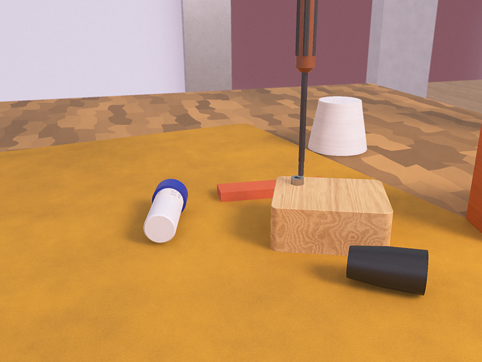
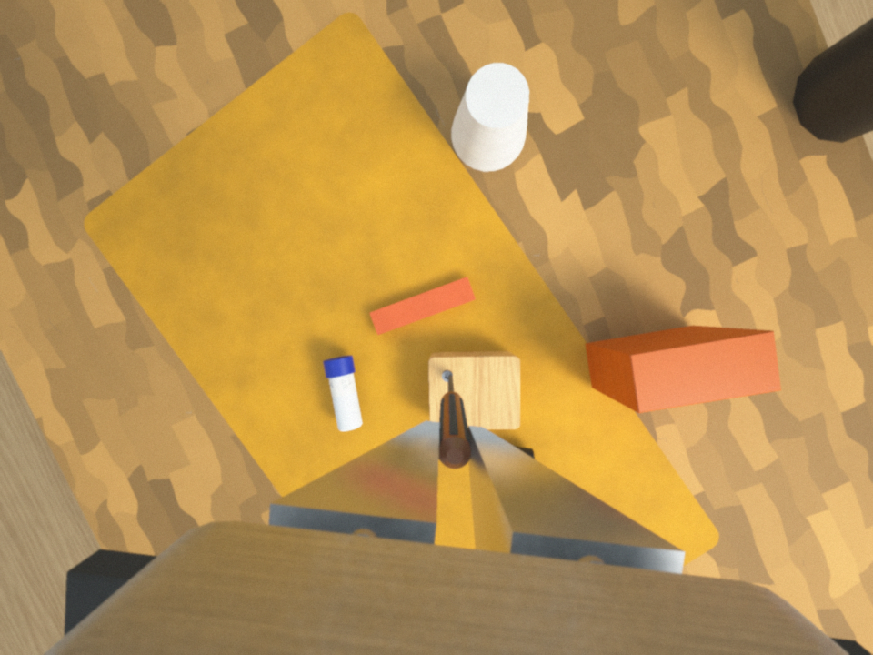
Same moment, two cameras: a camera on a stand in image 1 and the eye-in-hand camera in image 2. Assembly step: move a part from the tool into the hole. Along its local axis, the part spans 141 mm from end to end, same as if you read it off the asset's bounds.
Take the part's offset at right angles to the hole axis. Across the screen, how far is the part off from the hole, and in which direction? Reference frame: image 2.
2 mm to the right
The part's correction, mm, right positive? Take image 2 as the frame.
-2 mm
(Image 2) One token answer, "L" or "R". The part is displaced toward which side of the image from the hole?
R
